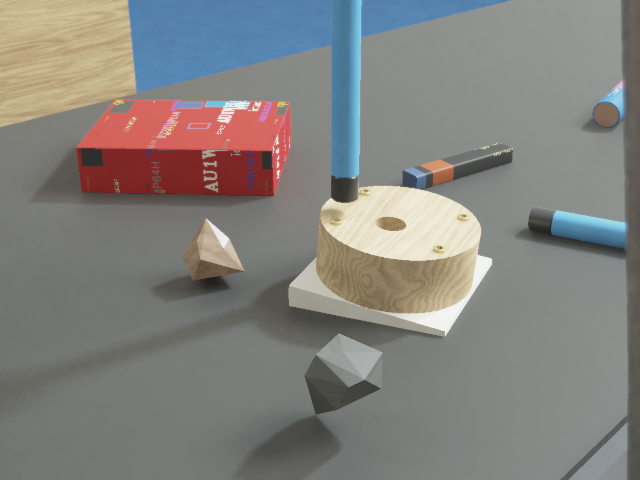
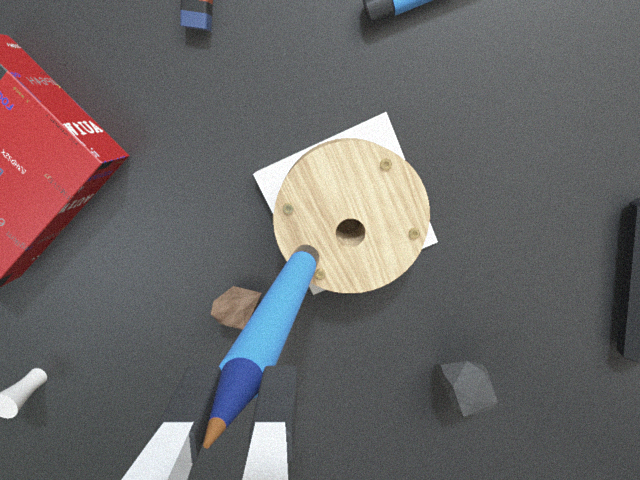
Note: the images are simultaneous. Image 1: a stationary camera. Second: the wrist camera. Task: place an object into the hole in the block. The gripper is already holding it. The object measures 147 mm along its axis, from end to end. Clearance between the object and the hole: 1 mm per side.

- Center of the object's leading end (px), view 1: (344, 199)
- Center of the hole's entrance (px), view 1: (390, 223)
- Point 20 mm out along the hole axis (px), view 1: (394, 190)
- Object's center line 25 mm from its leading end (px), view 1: (345, 154)
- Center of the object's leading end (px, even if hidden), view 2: (306, 257)
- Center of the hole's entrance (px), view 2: (350, 232)
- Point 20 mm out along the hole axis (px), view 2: (353, 242)
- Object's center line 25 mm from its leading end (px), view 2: (298, 271)
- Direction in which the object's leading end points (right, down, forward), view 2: [0.13, -0.26, 0.96]
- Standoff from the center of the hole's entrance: 8 mm
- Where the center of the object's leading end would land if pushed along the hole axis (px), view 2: (306, 252)
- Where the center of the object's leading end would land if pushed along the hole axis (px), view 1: (343, 211)
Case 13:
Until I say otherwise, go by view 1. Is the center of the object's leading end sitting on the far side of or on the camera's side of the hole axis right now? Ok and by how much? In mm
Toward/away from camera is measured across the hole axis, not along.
9 mm to the far side
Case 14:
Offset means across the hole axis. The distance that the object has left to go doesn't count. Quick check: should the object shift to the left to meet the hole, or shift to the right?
It should shift to the right.
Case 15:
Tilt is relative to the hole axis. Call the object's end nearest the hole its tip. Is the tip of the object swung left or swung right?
It's swung right.
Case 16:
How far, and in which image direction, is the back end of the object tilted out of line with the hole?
5° to the left
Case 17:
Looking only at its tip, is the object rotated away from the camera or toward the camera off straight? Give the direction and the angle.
Toward the camera, 6°
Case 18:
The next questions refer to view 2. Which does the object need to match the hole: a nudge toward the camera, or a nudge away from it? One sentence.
It needs a nudge toward the camera.
